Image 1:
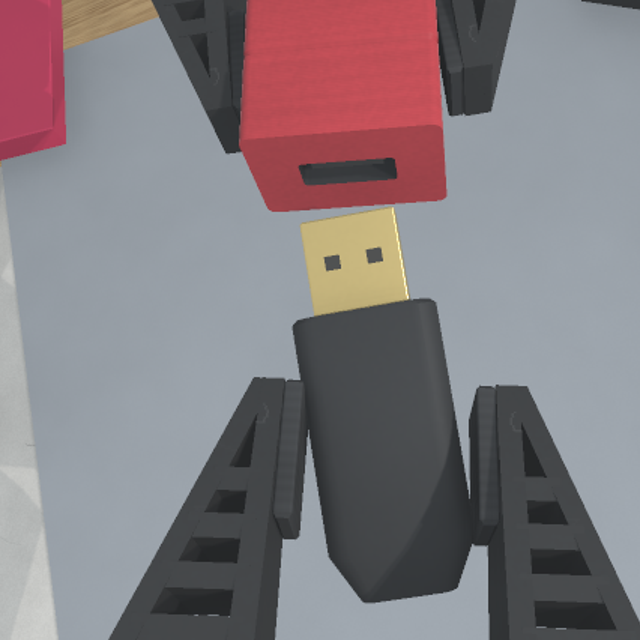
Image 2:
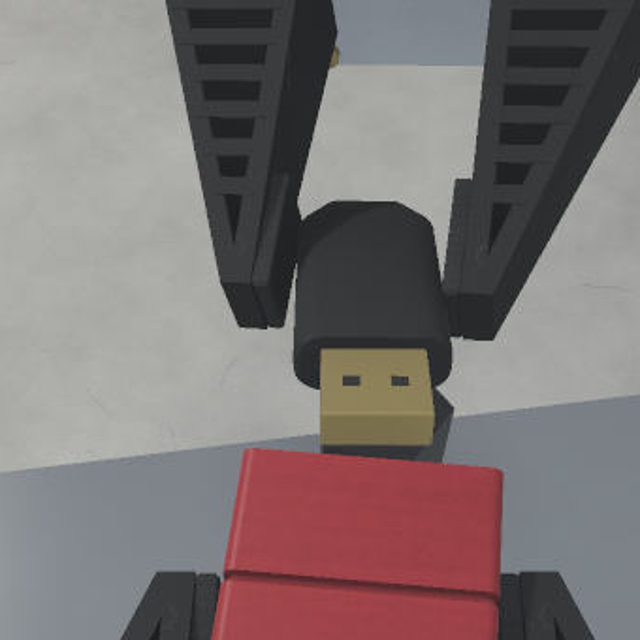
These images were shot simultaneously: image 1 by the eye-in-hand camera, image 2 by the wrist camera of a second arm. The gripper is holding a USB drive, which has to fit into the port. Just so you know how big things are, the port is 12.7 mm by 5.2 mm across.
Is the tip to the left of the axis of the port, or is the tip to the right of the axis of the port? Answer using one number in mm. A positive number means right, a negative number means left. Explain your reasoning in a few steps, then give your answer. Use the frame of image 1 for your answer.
Tip at [348, 217], port at [348, 172]
Gap along the axis ≈ 7.8 mm
Pushed straight in, it lands at [348, 164]
Its miss has a component of 0.5 px left
Scale that way ≈ 7.63 px/mm
Offset = 0.5 / 7.63 = 0.1 mm
Answer: -0.1
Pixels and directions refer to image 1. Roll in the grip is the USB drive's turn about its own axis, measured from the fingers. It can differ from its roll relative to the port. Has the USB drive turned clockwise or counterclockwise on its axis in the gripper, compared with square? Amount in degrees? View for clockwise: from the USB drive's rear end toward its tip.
4 deg counterclockwise
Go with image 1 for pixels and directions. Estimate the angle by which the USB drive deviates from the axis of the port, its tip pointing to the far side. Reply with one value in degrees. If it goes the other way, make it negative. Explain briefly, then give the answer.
If it were straight, the USB drive would be seen about 60° from end-on
It's seen about 78° from end-on
Its rear end leans 78 - 60 = 18° to the far side, so its tip points to the near side
Answer: -18
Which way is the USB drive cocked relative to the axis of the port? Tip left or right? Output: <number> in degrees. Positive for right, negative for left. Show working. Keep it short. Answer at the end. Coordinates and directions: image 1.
Tip at [348, 217]
30 mm back along its center line: [387, 453]
If it were straight, that would be at [349, 449]
The difference has a component of 39.6 px right
At about 8.43 px/mm, that's 39.6 / 8.43 = 4.7 mm
Its rear end leans asin(4.7 / 30) = 9° that way, so its tip points left
Answer: -9
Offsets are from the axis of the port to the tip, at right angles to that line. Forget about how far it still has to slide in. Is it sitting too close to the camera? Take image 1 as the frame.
Yes
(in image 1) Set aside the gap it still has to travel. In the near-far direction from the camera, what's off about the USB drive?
It's too near the camera.
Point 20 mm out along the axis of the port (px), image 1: [349, 311]
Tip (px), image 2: [376, 429]
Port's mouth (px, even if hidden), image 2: [371, 502]
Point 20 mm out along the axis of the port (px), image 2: [387, 347]
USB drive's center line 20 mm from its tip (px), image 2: [370, 326]
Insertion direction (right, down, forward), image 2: [-0.10, 0.88, -0.47]
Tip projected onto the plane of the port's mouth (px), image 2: [370, 494]
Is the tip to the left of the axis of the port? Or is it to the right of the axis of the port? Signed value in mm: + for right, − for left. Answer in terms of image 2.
-0.2
